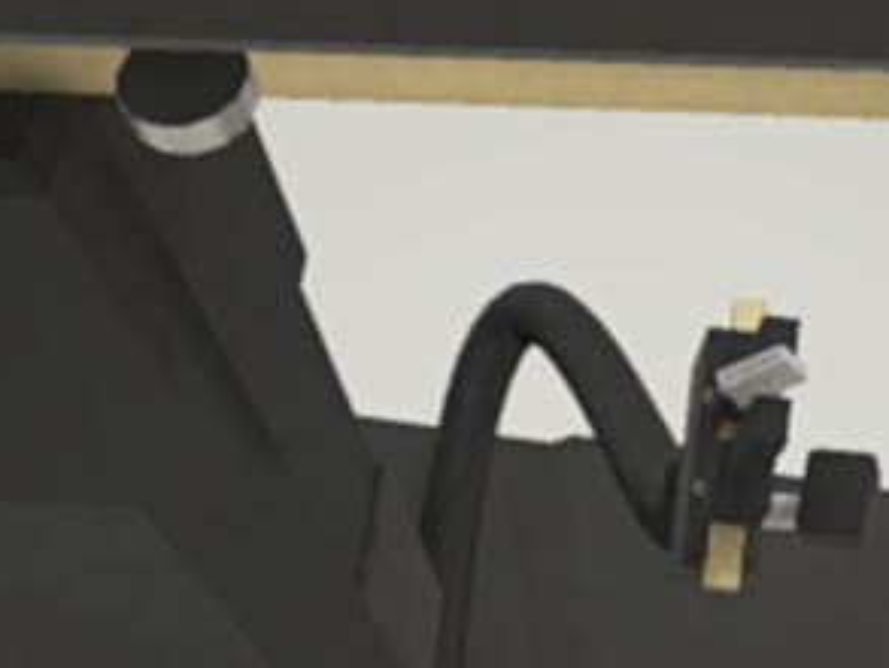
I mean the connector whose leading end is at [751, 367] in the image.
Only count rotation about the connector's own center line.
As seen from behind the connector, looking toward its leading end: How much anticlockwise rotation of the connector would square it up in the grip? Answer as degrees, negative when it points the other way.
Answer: +20

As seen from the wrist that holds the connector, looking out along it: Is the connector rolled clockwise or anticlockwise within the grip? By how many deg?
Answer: clockwise, 20°
